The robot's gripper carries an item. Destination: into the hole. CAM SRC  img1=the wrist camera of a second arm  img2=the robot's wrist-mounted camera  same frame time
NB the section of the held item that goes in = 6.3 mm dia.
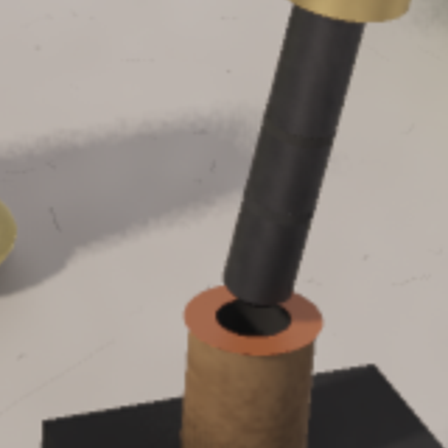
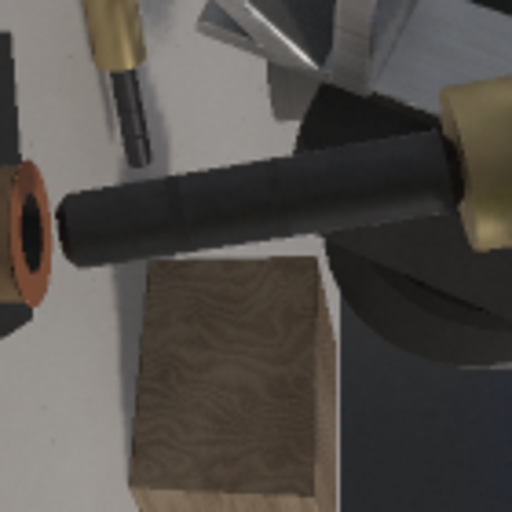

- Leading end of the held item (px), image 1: (255,293)
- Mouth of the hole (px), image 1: (253,318)
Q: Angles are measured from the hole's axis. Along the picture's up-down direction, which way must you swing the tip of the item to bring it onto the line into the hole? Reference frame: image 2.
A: Upward
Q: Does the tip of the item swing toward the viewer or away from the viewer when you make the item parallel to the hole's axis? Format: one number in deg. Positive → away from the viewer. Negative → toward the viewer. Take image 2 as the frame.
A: +6.1
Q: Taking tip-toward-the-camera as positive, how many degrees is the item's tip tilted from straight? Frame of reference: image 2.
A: 6.1 degrees
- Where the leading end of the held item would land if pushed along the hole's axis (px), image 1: (253,318)
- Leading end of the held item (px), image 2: (61,233)
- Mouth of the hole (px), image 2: (31,233)
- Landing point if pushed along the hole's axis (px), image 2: (32,234)
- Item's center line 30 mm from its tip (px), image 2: (458,168)
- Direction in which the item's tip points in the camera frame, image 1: [-0.24, 0.92, 0.30]
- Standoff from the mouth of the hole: 3 mm
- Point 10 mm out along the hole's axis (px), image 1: (261,214)
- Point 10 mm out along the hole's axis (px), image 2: (153,229)
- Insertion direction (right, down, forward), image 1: [-0.09, 0.96, 0.25]
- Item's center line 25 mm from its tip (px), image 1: (322,40)
